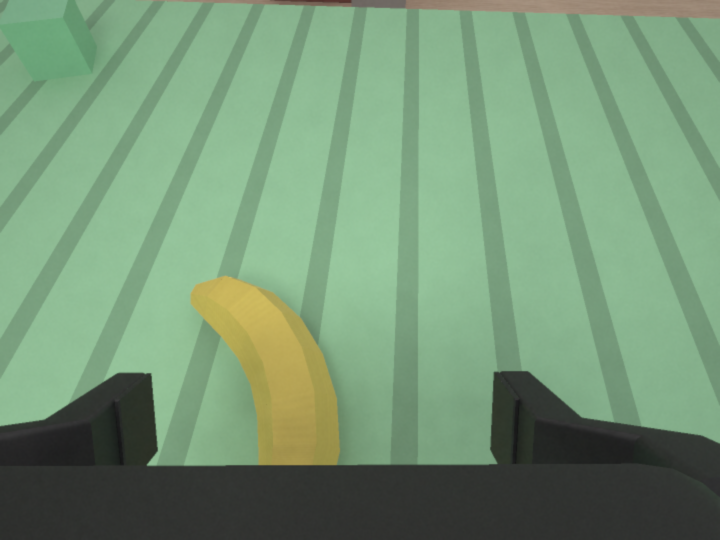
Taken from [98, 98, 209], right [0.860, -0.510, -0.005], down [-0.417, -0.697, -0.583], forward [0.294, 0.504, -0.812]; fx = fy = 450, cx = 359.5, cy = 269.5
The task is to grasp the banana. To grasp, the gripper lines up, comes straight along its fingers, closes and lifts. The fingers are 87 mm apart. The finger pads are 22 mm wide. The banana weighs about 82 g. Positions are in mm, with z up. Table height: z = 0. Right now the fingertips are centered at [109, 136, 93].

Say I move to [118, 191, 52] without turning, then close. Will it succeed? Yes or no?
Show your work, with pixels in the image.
Open fingertips: [177, 317] and [394, 316]
Their height above the table: 52 mm
Way in: clear.
Between the pads: nothing. They close 19 mm to the side of it.
Answer: No
